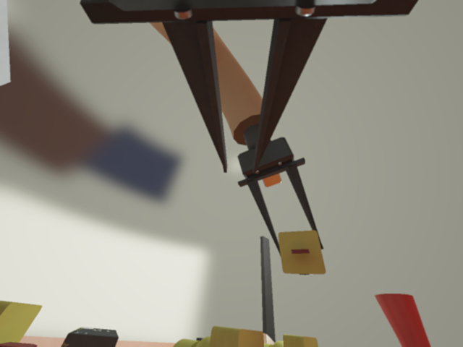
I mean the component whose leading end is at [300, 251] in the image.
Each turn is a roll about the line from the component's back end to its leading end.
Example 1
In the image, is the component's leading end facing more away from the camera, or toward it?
toward
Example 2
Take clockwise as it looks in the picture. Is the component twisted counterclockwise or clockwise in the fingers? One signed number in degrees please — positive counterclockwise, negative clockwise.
-12
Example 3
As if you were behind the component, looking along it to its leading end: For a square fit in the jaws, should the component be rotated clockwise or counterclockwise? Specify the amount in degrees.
clockwise, 12°
